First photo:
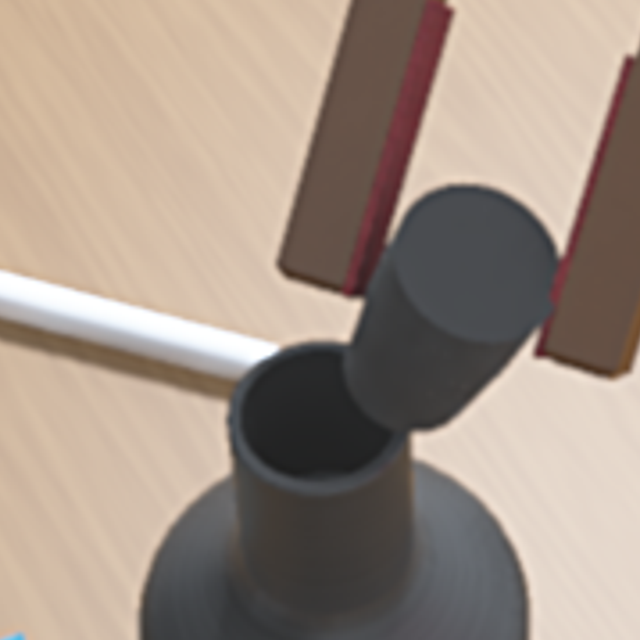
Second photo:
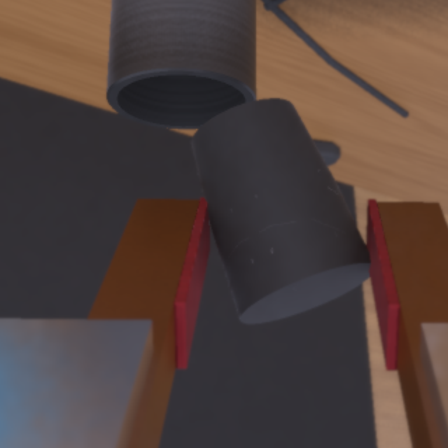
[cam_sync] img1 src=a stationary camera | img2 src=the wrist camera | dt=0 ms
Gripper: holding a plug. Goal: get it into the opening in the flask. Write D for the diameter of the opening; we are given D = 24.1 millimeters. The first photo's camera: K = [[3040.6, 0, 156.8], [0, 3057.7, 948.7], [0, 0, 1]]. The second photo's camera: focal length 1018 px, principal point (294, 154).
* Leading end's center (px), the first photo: (407, 373)
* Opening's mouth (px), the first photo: (318, 414)
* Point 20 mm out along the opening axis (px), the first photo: (312, 332)
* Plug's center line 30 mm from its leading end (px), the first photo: (472, 271)
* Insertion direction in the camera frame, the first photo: [0.09, 0.43, 0.90]
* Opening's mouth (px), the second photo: (181, 102)
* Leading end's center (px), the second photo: (243, 126)
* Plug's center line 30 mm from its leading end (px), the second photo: (302, 279)
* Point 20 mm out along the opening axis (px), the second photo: (179, 203)
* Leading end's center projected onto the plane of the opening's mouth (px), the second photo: (243, 86)
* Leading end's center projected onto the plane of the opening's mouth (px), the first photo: (408, 404)
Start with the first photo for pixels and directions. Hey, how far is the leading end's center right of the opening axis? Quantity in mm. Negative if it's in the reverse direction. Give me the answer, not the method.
+13.5
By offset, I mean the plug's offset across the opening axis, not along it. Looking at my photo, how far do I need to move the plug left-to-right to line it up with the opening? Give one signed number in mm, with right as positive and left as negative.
-13.5 mm
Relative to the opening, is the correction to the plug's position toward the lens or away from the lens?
Toward the lens
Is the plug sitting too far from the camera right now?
Yes
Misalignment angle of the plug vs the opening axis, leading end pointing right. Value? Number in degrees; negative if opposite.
-18
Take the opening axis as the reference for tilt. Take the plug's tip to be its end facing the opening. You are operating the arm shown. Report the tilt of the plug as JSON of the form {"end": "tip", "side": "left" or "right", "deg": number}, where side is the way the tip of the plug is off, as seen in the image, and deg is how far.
{"end": "tip", "side": "left", "deg": 18}
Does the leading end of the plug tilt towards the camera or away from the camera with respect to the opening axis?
Away
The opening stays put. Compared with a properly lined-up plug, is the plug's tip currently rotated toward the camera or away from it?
The tip is rotated 9° away from the camera.
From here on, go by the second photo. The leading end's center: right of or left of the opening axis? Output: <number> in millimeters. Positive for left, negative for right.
-11.3
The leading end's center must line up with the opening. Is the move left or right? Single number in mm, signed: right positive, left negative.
-11.3
